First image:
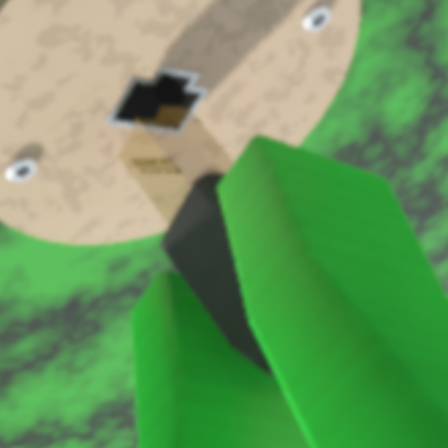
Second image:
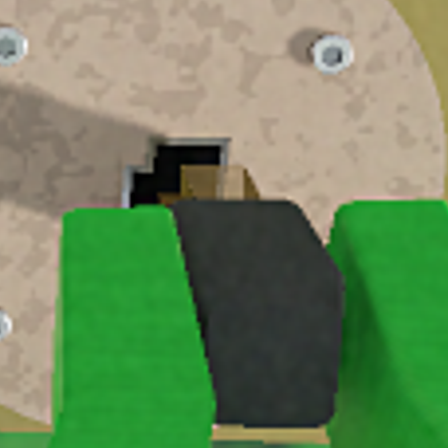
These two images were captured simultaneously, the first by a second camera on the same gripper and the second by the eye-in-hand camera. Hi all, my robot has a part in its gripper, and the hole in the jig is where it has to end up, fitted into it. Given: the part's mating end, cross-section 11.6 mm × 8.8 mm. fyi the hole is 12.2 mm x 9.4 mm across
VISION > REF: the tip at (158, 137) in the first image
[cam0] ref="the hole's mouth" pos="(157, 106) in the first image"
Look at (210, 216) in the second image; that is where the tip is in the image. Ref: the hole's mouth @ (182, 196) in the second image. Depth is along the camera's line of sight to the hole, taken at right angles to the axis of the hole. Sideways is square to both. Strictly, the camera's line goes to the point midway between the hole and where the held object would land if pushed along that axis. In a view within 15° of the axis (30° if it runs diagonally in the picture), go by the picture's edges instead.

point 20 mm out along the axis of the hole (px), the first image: (220, 204)
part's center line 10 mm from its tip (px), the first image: (195, 184)
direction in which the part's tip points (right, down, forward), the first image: [-0.39, -0.67, 0.63]
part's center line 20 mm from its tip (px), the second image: (237, 283)
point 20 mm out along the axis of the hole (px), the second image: (214, 274)
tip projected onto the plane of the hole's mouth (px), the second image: (203, 201)
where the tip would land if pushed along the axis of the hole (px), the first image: (146, 118)
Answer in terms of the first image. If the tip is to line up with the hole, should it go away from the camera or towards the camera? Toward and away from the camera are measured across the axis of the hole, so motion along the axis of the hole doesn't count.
towards
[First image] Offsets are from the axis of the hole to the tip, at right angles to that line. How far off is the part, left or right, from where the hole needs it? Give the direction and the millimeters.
2.2 mm left
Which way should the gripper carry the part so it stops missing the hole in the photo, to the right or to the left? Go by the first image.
It should carry it to the right.
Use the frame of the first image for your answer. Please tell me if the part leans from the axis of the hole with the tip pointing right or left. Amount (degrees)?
5 deg left
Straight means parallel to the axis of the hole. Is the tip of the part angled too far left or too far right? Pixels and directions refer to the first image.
Too far left
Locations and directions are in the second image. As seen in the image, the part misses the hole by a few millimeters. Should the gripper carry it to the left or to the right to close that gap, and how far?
To the left, 1.9 mm
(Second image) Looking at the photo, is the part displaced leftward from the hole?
No
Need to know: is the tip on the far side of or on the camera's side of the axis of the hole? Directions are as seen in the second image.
far side
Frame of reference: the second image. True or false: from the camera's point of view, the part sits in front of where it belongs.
False
